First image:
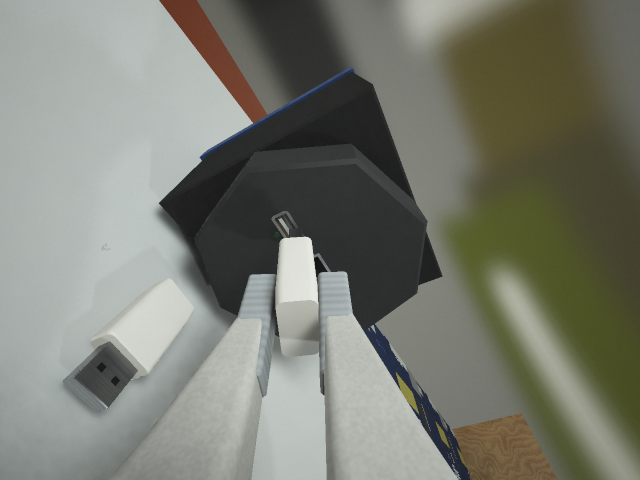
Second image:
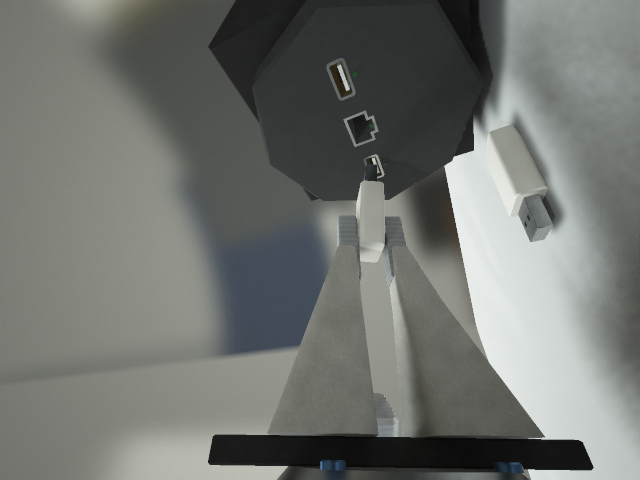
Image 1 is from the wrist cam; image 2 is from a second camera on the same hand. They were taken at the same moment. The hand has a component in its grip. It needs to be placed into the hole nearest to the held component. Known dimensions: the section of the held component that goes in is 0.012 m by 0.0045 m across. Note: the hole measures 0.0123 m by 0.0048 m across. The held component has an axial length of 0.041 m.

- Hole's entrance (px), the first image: (288, 229)
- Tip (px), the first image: (296, 243)
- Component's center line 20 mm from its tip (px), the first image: (297, 275)
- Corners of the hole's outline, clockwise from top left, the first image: (274, 218), (285, 213), (302, 239), (291, 244)
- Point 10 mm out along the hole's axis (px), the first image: (286, 244)
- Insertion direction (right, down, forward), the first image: [-0.01, -0.55, 0.84]
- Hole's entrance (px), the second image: (374, 167)
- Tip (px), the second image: (369, 173)
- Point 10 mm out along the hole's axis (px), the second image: (376, 181)
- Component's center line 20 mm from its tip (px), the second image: (369, 208)
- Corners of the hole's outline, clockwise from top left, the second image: (365, 159), (375, 156), (382, 175), (372, 178)
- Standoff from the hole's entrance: 6.7 mm
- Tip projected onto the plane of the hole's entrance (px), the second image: (368, 163)
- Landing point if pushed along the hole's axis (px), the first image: (297, 233)
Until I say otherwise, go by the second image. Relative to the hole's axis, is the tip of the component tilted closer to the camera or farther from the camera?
Closer
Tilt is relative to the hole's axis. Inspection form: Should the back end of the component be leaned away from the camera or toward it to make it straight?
The back end should be leaned 5° toward the camera.
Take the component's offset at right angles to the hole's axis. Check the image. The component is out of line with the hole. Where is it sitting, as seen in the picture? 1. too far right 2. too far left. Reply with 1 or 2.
2
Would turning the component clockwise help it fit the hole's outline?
No.
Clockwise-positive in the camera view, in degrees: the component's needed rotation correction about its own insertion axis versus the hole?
-25°
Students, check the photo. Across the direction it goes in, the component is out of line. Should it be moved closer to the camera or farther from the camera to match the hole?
Farther
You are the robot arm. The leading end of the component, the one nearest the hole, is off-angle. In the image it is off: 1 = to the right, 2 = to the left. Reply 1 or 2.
1
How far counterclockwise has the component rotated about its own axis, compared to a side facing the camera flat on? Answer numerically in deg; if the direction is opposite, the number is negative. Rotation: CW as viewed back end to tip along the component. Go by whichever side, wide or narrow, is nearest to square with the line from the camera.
-9
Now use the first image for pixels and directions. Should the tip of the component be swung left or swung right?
It should be swung right.
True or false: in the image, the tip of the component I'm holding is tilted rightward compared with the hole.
False
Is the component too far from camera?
Yes
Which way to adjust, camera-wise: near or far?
Near.
